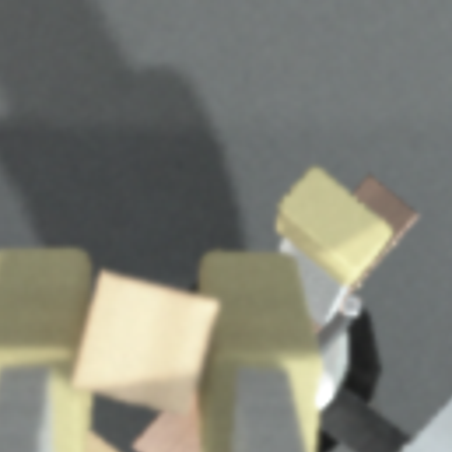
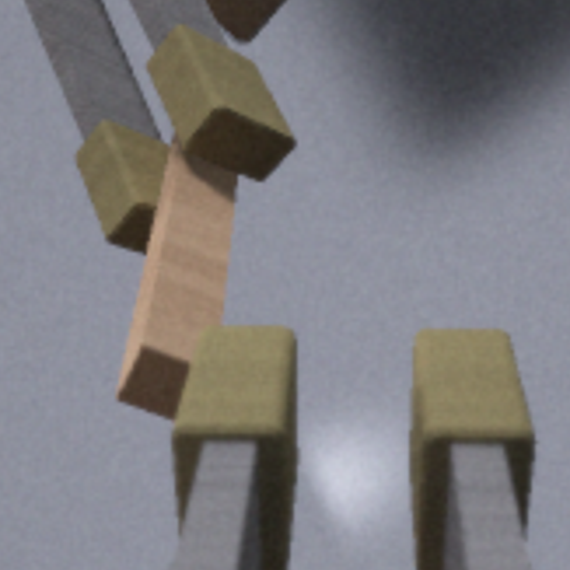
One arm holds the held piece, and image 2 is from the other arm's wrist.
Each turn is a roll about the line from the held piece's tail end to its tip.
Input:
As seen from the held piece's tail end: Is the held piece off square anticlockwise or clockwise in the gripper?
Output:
clockwise
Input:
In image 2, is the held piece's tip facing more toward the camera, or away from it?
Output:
toward
